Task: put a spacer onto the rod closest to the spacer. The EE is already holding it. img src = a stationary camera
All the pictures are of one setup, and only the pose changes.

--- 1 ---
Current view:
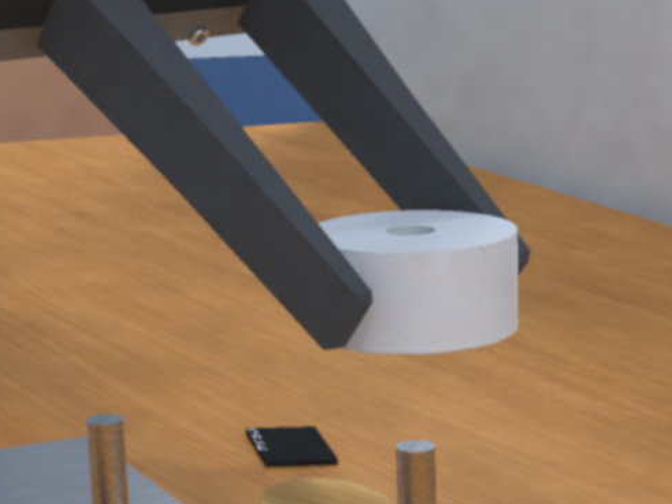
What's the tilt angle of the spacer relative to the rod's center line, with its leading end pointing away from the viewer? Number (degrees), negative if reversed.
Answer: 0.0
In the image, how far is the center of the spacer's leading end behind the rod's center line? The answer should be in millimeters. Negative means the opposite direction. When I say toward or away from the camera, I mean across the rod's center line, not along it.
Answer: 0.0
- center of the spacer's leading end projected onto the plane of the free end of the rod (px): [415, 446]

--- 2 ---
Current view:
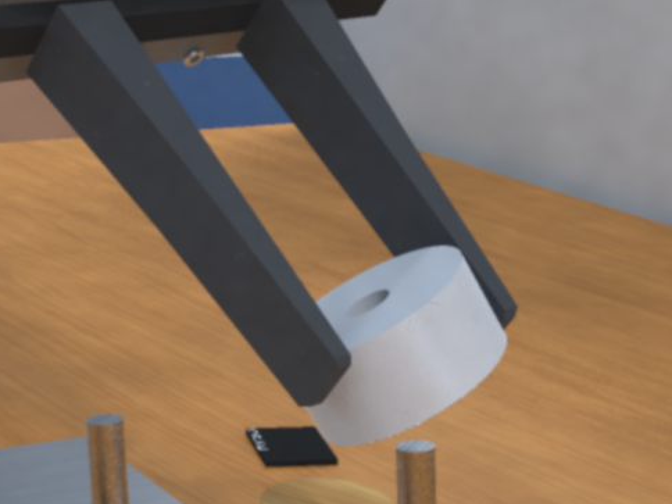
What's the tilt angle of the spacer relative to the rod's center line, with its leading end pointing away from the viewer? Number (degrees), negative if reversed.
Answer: 6.3
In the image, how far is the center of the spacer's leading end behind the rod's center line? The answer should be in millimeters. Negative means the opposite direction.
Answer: 0.0
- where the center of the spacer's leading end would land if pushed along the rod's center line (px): [415, 446]

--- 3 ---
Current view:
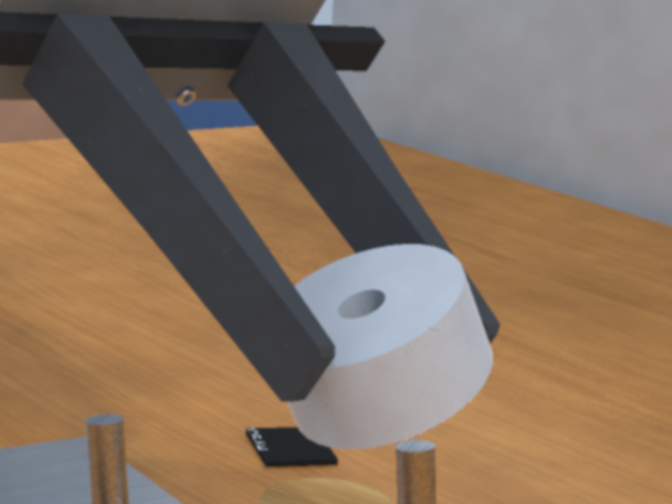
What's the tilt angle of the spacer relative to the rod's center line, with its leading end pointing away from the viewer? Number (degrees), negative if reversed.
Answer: 17.1
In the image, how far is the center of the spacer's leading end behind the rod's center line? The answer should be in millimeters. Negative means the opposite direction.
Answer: 0.0
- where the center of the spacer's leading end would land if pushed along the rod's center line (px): [394, 446]

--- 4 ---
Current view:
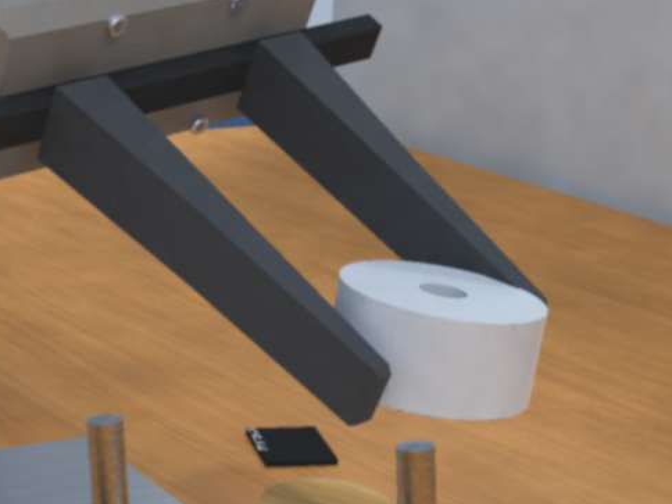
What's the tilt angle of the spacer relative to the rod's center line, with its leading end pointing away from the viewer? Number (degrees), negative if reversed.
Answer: 1.1
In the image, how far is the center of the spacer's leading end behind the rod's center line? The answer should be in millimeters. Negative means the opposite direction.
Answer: 0.9
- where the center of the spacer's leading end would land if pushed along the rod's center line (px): [426, 444]

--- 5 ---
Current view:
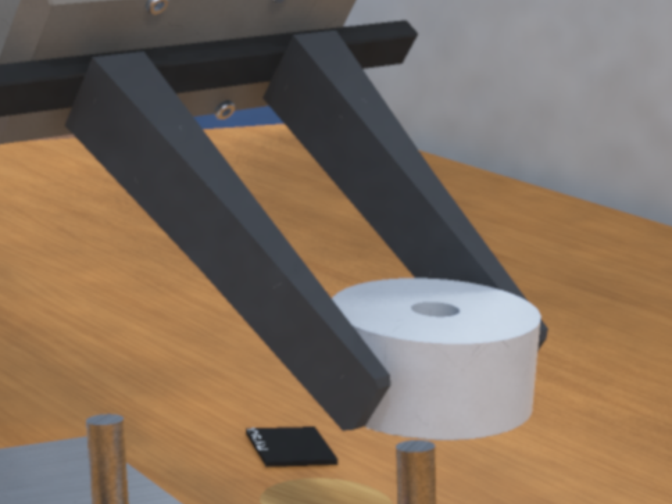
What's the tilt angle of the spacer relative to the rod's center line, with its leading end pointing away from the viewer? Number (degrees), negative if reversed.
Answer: 3.9
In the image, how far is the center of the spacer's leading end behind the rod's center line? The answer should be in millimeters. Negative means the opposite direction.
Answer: 2.7
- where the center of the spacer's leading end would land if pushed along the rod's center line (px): [429, 441]

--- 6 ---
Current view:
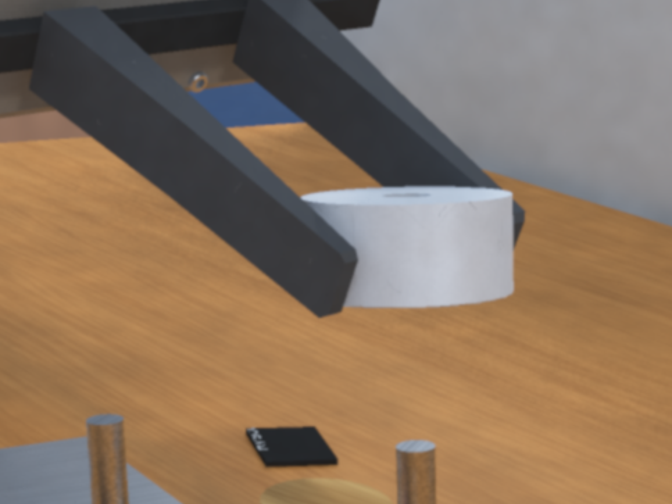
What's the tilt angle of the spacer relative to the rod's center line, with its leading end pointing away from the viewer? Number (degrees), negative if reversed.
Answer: -5.5
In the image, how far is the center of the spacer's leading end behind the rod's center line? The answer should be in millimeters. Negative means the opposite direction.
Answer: 3.5
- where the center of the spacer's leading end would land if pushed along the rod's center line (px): [411, 440]

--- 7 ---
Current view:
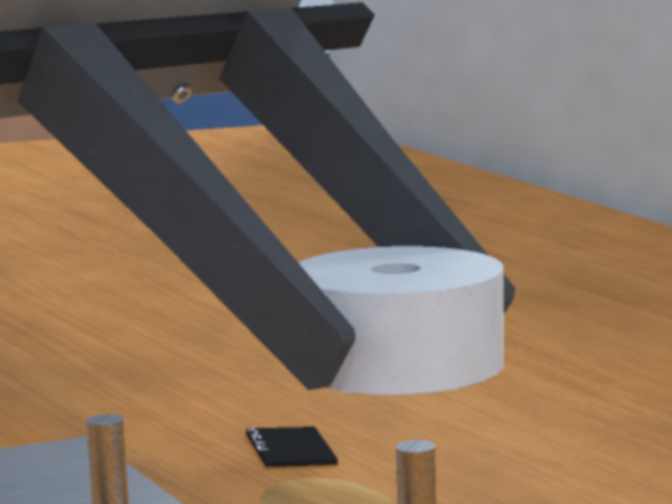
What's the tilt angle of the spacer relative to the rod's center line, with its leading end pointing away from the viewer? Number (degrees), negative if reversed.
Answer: 0.0
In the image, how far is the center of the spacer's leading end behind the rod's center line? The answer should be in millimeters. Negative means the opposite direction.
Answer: -3.1
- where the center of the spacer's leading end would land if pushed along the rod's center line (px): [400, 451]

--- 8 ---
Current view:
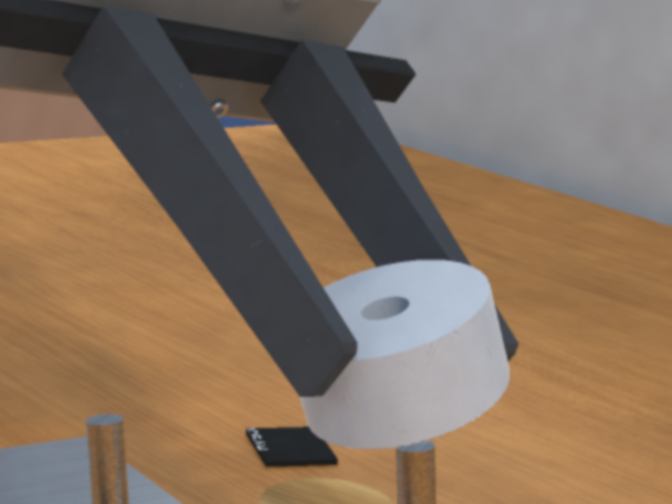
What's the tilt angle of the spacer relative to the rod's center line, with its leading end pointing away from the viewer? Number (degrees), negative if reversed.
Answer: 11.3
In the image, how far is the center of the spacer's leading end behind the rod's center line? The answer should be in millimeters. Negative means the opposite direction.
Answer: 0.4
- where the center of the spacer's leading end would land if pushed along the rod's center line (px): [409, 445]
